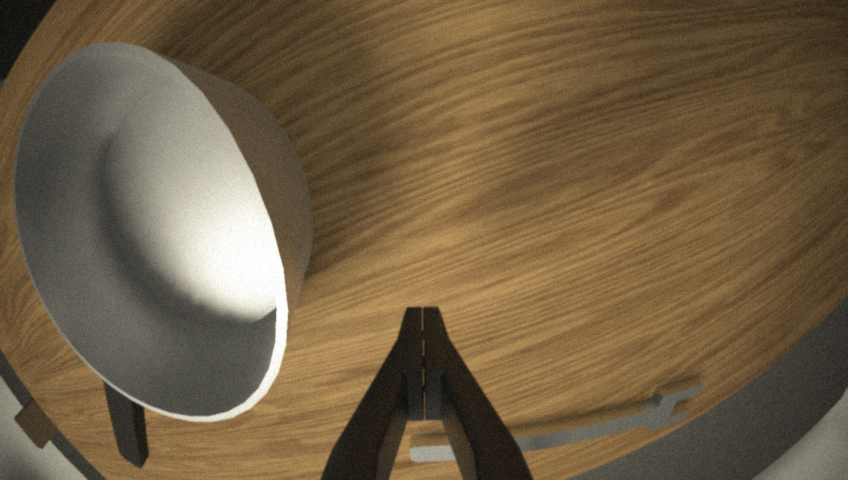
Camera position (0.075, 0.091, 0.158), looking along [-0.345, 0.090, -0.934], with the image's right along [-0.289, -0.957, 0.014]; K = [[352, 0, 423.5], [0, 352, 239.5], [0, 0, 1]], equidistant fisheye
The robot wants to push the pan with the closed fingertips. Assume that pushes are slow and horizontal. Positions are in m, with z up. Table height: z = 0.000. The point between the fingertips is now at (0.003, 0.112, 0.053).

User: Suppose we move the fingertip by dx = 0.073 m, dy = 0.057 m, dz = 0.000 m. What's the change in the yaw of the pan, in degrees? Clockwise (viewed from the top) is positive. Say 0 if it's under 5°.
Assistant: -20
